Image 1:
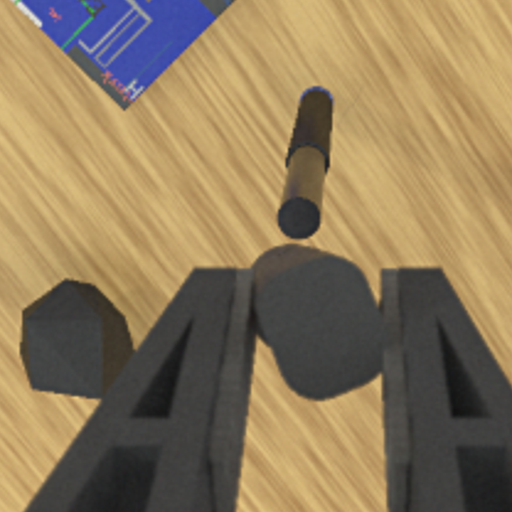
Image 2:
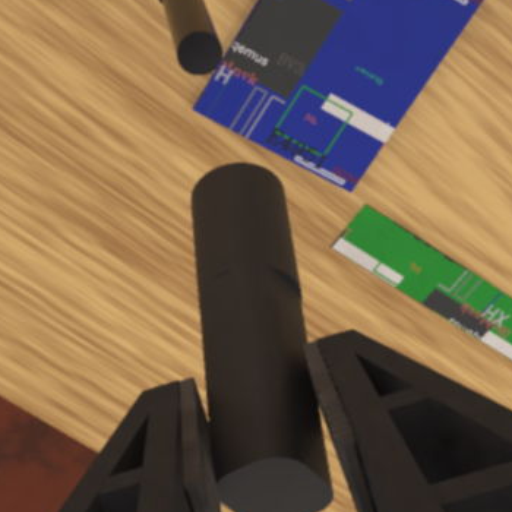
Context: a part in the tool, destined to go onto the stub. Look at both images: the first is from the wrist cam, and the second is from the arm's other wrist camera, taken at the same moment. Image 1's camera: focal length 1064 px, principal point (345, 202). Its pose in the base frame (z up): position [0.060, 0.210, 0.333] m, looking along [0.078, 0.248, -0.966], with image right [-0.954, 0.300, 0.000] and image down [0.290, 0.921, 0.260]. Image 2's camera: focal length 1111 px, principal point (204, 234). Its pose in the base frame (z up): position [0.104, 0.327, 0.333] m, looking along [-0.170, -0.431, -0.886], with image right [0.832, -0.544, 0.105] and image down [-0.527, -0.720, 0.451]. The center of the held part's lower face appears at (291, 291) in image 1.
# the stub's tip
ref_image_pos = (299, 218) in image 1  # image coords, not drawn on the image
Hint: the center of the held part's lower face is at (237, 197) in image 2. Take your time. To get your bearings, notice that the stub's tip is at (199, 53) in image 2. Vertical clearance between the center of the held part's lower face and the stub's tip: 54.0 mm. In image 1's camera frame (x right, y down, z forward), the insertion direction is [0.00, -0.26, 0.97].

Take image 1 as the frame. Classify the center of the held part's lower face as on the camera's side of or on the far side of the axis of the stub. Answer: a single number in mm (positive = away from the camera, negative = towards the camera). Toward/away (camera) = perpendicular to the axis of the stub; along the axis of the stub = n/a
-4.6
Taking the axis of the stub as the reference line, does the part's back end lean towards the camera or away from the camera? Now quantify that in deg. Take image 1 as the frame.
17 deg towards
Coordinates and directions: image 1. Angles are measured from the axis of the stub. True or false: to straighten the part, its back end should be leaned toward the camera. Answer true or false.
false
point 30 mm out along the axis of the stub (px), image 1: (291, 267)
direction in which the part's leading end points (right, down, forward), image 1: [-0.12, 0.01, 0.99]
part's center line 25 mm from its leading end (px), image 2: (253, 325)
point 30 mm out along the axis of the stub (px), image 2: (218, 109)
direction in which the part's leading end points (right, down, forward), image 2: [-0.06, -0.69, 0.72]
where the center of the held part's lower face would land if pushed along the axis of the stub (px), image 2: (200, 77)
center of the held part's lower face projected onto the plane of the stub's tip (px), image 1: (304, 196)
